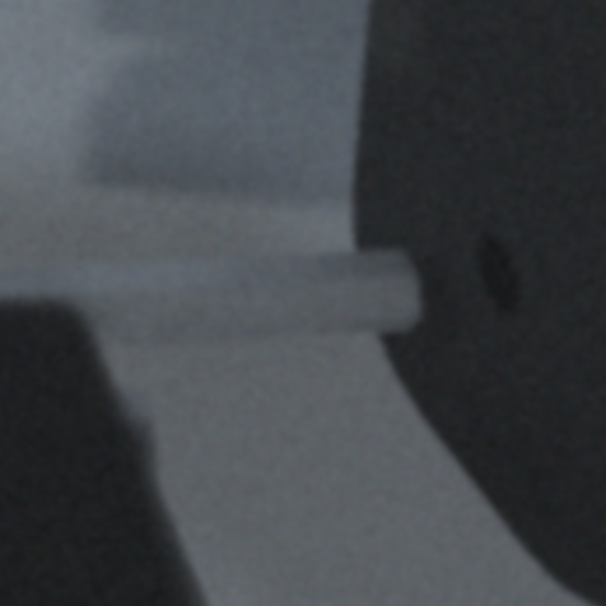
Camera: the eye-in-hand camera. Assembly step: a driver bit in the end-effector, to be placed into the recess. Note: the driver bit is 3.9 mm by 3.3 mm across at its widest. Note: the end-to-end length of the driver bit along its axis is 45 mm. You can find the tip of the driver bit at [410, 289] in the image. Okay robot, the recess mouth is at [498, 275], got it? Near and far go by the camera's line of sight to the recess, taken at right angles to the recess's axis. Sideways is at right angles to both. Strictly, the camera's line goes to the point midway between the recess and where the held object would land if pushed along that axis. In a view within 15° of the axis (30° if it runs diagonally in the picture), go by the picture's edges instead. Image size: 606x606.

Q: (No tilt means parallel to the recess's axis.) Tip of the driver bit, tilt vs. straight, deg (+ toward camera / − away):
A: 6°

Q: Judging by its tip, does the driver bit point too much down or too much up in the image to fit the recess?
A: down

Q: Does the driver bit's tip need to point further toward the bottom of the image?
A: No

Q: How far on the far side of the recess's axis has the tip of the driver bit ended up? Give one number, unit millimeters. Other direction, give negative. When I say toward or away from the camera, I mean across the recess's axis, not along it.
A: 0.4

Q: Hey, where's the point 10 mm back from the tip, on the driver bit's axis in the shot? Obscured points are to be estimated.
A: [219, 299]

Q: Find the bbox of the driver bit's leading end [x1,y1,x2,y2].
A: [396, 250, 424, 328]

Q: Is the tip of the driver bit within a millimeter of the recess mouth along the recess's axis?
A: No

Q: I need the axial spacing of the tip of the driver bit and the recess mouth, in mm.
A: 4.8

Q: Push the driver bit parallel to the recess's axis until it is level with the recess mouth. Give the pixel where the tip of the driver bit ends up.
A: [493, 270]
